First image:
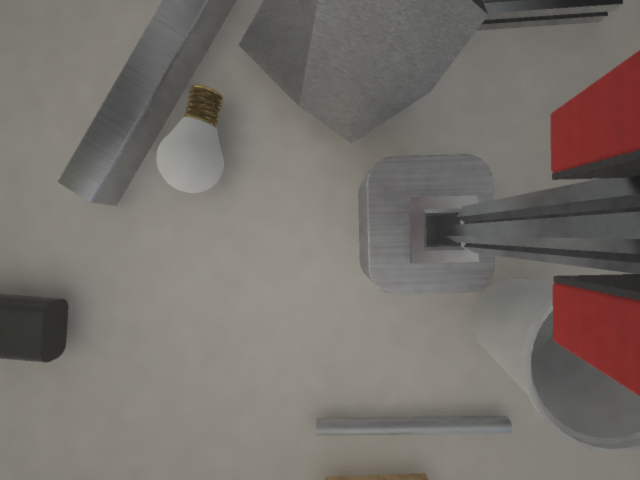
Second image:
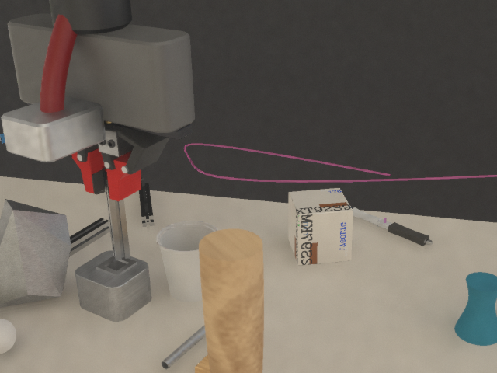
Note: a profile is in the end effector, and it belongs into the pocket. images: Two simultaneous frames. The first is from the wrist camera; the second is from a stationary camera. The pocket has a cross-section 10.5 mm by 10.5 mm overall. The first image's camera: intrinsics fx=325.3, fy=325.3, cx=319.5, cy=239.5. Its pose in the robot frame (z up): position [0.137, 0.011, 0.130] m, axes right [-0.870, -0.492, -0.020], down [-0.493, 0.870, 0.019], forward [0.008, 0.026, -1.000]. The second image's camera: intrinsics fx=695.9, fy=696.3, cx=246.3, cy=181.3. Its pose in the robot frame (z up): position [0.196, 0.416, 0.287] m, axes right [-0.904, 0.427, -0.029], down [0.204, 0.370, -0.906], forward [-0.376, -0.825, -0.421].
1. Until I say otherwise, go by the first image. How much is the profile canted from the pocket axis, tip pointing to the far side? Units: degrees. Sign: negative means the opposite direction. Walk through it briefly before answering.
Tip at x=468, y=229
50 mm back along its center line: x=625, y=225
If it were straight, that would be at x=625, y=225
The difference has a component of 0.0 px to the near side
At about 7.33 px/mm, that's 0.0 / 7.33 = 0.0 mm
Its back end leans asin(0.0 / 50) = 0° that way
=> 0

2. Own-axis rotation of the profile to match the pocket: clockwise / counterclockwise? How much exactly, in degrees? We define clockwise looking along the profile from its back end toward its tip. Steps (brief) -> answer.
Across its tip, its midline runs from x=459, y=244 to x=477, y=214
Matched to the pocket, that would run from x=469, y=246 to x=468, y=212
So it's rolled about 32° clockwise
=> 32 degrees counterclockwise

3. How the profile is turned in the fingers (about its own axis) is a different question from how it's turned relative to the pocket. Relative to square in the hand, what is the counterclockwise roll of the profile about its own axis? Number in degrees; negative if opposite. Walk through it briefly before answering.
Across its tip, its midline runs from x=459, y=244 to x=477, y=214
Square in the fingers, that would run from x=469, y=246 to x=468, y=212
So it's rolled about 32° clockwise
=> -32

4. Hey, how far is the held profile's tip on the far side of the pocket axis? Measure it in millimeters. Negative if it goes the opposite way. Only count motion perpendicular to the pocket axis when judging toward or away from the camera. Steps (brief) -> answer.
The first image: tip at x=468, y=229, pocket at x=444, y=229
The second image: tip at x=121, y=255, pocket at x=116, y=264
Let g be the gap along the axis, d the offset away from the first image's camera, and s the offset downward in the first image
s ≈ 0.3 mm
In the first image it looks 6.6 mm out along the axis: 0.34 g + 0.94 d = 6.6
In the second image it looks 5.3 mm out along the axis: 0.86 g + 0.35 d - 0.37 s = 5.3
Solving: g = 4.0 mm, d = 5.6 mm
=> +5.6
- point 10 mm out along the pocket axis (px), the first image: x=457, y=229
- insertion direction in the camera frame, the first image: [0.02, -0.02, 1.00]
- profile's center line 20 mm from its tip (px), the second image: x=118, y=231
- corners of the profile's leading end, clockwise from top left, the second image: x=113, y=254, x=126, y=251, x=130, y=257, x=116, y=260
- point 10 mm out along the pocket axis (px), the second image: x=115, y=251
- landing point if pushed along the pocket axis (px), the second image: x=122, y=260
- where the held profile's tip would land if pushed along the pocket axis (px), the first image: x=463, y=229

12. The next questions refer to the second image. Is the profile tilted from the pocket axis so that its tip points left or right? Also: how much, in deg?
0 degrees
